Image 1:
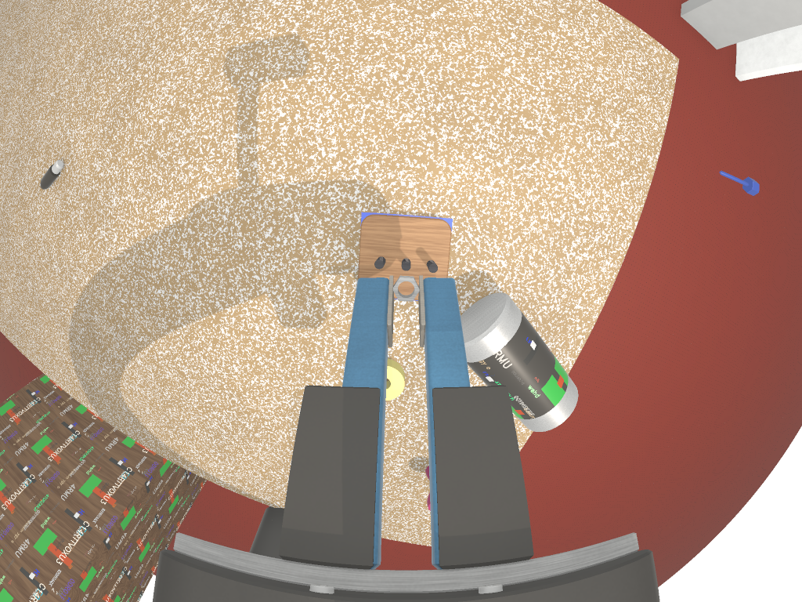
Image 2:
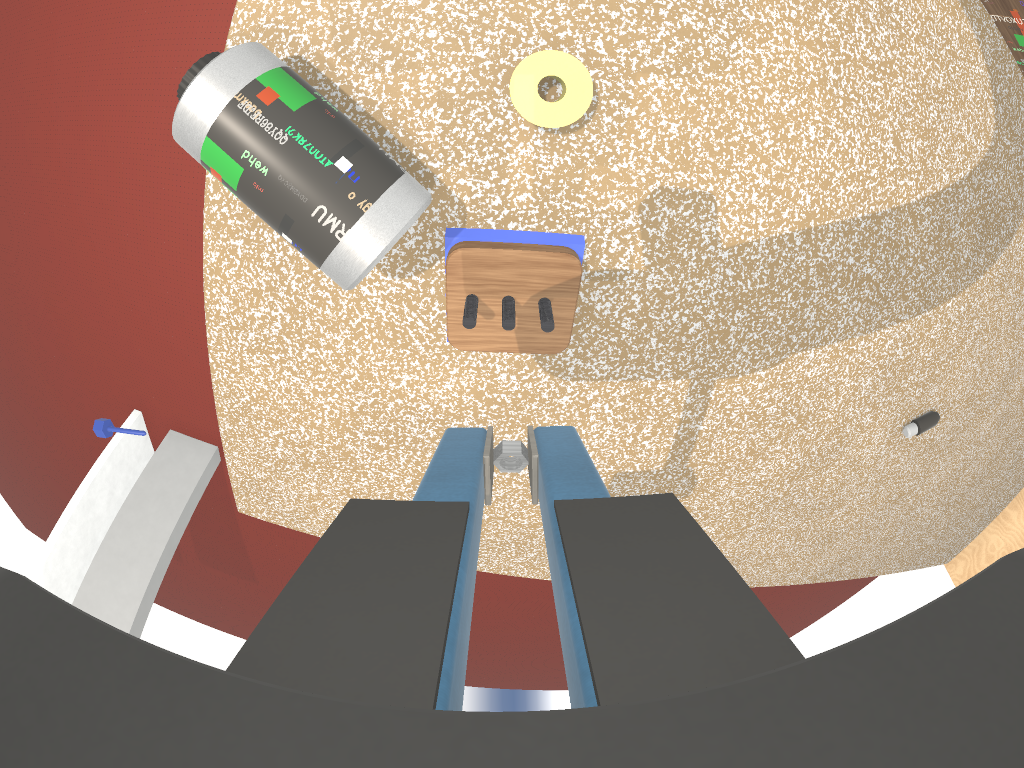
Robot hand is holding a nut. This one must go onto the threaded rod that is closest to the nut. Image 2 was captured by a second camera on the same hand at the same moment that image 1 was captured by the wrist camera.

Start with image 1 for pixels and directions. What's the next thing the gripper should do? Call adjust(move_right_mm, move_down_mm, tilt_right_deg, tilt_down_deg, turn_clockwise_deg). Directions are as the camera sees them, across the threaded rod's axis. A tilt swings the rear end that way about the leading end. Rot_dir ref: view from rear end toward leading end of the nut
adjust(0.0, -0.1, 0, 0, 0)
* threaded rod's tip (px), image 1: (406, 266)
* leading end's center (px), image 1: (406, 287)
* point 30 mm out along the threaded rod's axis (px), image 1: (406, 273)
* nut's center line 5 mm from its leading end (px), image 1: (406, 289)
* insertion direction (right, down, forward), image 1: [0.00, -0.21, 0.98]
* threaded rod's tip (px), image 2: (508, 325)
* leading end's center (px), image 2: (510, 449)
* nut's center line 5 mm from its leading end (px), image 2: (511, 462)
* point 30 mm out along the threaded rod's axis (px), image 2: (509, 371)
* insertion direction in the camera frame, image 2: [-0.03, -0.66, 0.75]
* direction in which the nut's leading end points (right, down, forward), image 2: [-0.03, -0.66, 0.75]
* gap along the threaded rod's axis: 66.9 mm
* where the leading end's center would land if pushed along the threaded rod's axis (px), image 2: (508, 325)
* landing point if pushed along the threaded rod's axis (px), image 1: (406, 266)
